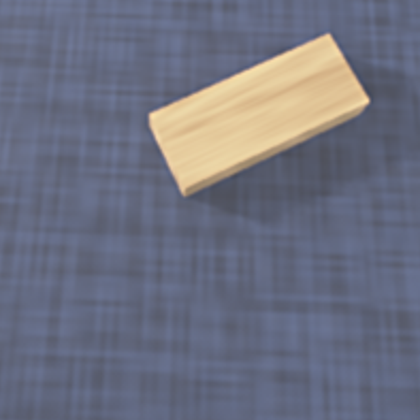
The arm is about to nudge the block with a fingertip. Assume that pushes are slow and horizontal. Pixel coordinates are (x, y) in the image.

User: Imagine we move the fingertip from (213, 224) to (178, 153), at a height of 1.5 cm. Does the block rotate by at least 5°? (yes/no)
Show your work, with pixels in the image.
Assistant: In the image, it goes mostly up.
The center of mass is at (257, 114).
The push's line passes left of the center of mass.
Pushing up, left of the center of mass, turns it clockwise.
Answer: yes
